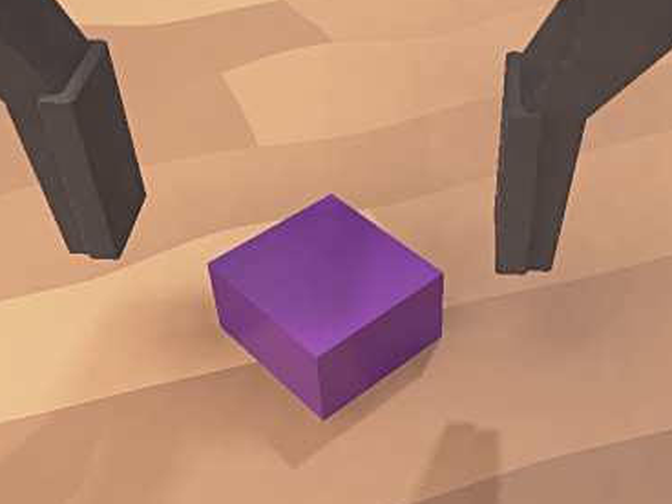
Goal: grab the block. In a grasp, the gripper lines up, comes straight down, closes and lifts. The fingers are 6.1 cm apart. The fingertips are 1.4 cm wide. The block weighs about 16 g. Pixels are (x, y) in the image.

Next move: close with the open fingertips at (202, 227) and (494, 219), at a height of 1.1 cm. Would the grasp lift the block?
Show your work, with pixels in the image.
Way in: clear.
The fingers overlap it by 0.7 cm from their tips.
They meet a corner or a slope.
That's too steep for friction to hold.
Answer: No.
